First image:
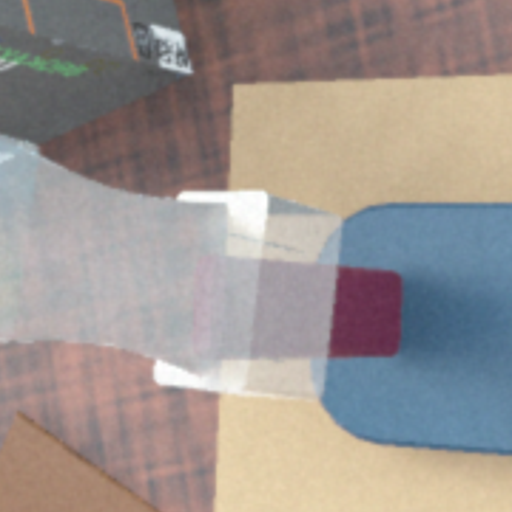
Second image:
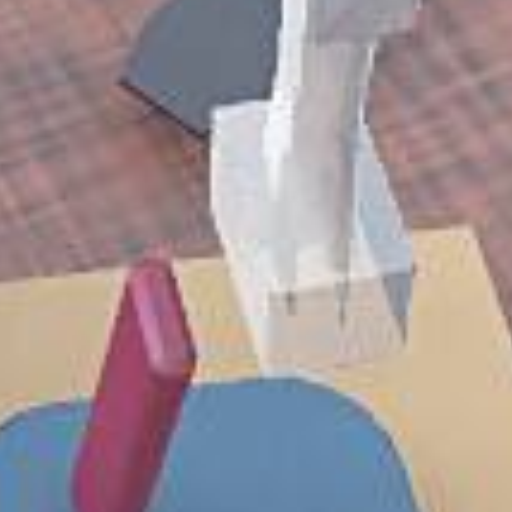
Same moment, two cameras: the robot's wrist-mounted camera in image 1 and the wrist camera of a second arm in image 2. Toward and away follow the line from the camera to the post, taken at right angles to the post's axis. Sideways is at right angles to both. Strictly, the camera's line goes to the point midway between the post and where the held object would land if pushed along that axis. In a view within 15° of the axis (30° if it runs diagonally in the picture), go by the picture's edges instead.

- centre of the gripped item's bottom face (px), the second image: [305, 276]
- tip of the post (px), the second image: [164, 310]
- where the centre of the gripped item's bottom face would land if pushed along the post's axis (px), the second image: [300, 288]
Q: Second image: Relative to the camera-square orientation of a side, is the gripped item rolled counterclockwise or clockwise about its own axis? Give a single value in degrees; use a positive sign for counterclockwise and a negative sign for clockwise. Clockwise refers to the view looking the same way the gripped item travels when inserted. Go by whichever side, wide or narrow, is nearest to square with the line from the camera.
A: 19
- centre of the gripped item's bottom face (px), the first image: [289, 305]
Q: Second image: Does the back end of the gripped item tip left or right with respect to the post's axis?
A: left
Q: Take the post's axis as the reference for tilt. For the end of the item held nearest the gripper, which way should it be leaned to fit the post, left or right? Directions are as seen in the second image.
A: right
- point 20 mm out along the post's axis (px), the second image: [203, 182]
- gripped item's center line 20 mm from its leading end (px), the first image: [158, 277]
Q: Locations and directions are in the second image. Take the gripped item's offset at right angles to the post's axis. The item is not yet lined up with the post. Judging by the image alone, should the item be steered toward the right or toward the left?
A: Toward the left
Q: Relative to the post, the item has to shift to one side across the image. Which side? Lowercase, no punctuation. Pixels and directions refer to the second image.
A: left
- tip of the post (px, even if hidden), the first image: [203, 307]
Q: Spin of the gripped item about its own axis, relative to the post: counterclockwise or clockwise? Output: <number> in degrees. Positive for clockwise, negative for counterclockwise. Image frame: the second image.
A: 0
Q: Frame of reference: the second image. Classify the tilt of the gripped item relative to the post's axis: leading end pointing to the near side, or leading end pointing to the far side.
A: near side
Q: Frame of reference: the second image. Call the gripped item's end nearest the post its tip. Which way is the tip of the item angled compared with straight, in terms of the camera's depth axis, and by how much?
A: Toward the camera, 2°
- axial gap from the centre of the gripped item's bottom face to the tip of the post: 1.9 mm
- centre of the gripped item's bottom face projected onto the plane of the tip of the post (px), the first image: [299, 306]
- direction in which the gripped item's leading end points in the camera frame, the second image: [0.11, 0.61, 0.79]
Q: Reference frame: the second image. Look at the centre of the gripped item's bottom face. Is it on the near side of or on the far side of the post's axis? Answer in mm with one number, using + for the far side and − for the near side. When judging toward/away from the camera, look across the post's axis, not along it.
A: 6.6
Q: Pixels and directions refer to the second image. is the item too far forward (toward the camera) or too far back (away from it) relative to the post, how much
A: too far back, 6.6 mm
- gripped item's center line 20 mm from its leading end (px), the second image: [316, 128]
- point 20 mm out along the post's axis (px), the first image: [86, 302]
